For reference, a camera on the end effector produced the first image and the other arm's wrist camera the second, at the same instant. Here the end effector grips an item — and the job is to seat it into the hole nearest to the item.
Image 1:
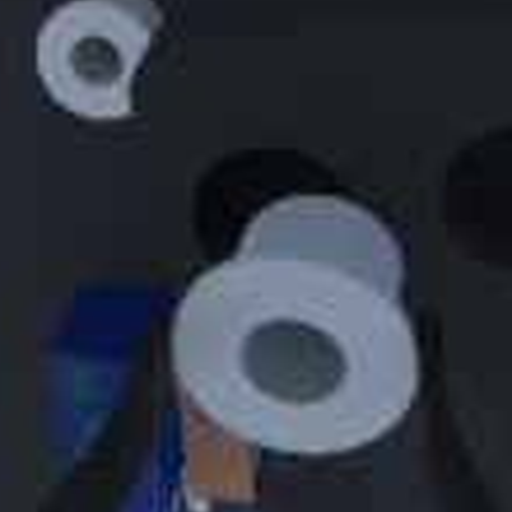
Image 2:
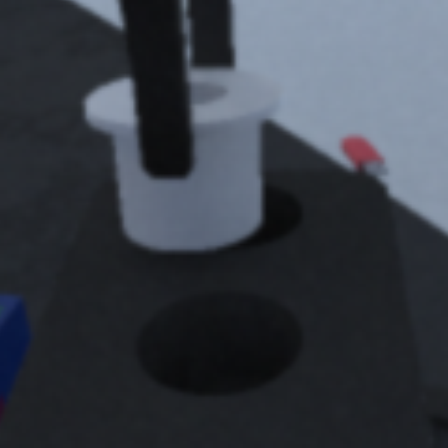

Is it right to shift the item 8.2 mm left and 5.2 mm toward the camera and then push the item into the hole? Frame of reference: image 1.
No. Tilt the item's rear end 5° right, pivoting on its leading end. Then make that move, and slide it straight in.
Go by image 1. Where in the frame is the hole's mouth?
x=273, y=220
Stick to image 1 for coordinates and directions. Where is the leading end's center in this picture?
x=320, y=265
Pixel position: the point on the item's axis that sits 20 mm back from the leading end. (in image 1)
x=297, y=346
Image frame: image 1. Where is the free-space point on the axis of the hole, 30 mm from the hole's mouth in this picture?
x=249, y=341
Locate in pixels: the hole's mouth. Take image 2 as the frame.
x=235, y=213
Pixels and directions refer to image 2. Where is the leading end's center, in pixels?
x=192, y=219
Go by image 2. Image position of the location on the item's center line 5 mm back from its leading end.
x=190, y=194
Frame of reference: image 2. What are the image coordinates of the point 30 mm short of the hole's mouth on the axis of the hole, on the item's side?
x=225, y=63
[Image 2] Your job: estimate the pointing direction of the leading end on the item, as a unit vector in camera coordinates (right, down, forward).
[0.01, 0.86, 0.51]
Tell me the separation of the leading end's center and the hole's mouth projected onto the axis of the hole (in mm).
2.6 mm
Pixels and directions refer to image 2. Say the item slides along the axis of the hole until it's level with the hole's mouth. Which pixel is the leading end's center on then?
x=193, y=231
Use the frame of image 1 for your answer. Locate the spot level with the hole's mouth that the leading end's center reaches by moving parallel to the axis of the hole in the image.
x=321, y=256
